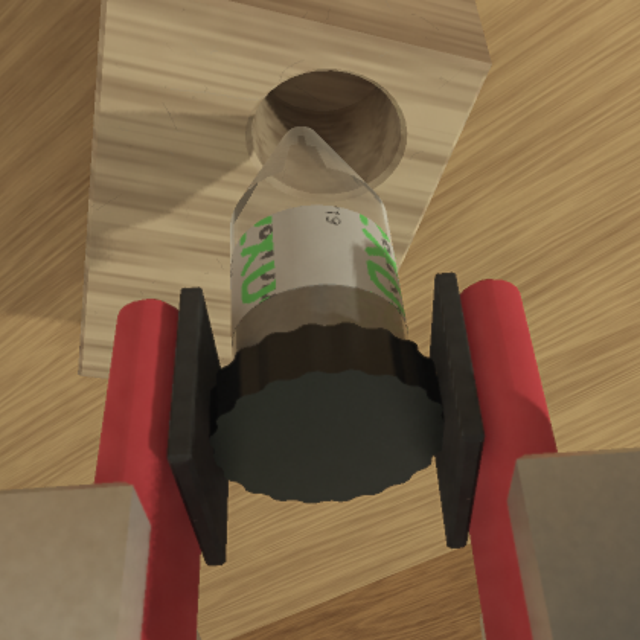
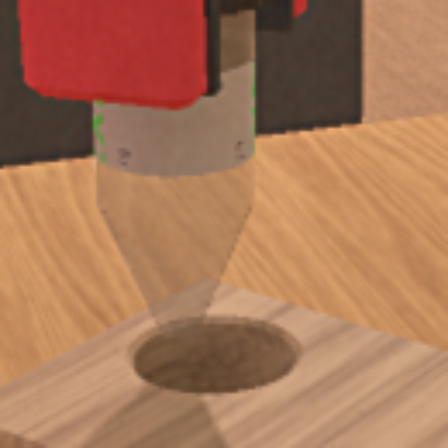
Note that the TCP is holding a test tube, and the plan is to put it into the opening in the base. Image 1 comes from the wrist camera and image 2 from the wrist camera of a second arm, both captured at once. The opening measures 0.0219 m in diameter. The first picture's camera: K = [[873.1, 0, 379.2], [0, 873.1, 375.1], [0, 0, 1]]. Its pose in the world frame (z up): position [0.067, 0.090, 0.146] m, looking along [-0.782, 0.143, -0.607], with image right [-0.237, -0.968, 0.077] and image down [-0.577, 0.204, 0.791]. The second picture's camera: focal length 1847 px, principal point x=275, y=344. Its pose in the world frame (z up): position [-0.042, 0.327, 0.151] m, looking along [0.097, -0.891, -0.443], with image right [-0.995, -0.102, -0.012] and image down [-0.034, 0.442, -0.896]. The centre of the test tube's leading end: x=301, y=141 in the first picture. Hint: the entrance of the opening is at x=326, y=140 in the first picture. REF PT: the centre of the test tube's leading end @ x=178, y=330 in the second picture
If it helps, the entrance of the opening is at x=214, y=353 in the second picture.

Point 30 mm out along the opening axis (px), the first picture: x=336, y=290
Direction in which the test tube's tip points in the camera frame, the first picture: [-0.11, -0.79, 0.60]
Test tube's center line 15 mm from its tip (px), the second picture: x=176, y=223
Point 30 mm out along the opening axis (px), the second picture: x=207, y=140
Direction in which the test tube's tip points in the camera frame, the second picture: [0.00, 0.91, 0.41]
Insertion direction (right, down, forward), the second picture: [0.01, 0.90, 0.44]
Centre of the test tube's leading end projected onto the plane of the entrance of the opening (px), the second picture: x=180, y=360
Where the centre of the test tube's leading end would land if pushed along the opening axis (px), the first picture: x=300, y=121
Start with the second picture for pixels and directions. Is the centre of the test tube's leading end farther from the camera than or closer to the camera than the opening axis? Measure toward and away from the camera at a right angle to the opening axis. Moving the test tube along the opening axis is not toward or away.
Closer
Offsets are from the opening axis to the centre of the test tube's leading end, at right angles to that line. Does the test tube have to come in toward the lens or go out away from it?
out
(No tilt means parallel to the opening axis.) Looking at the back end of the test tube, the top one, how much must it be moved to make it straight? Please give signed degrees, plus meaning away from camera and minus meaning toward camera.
-2.0°
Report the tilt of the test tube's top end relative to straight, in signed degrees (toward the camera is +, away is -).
-2.0°
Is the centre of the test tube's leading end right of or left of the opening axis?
Left
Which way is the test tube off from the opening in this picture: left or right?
left
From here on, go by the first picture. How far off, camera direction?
3.4 mm too close to the camera.
